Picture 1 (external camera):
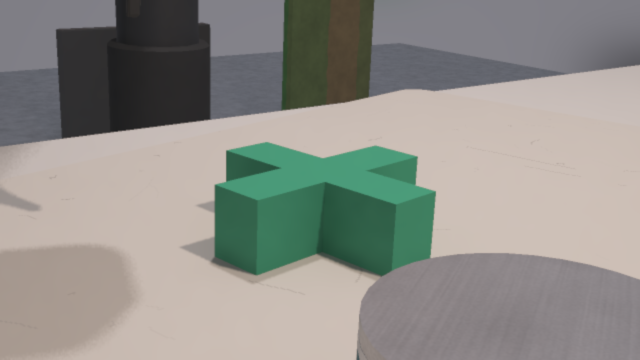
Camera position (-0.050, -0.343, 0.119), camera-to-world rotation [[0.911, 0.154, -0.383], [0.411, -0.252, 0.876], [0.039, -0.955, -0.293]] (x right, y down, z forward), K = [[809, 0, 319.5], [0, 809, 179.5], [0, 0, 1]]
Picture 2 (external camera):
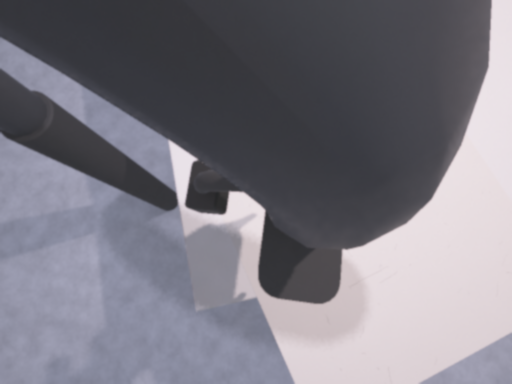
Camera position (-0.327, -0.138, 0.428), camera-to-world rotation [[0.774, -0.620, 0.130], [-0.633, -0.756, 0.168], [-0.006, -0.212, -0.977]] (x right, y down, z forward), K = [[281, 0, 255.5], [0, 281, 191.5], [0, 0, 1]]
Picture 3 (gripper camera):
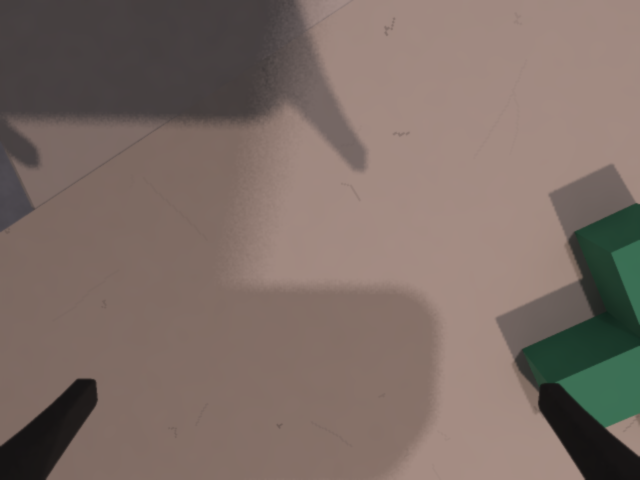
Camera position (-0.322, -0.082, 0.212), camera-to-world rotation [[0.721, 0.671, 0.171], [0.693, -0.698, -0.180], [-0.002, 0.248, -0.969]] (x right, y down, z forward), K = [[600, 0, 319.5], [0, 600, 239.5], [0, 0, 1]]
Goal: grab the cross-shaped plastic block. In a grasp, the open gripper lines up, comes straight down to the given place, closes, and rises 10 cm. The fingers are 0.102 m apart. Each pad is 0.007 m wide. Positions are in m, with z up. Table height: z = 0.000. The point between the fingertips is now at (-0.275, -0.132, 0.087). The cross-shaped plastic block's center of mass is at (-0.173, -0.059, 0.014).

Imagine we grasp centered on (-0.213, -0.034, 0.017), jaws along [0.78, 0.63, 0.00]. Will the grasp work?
No.
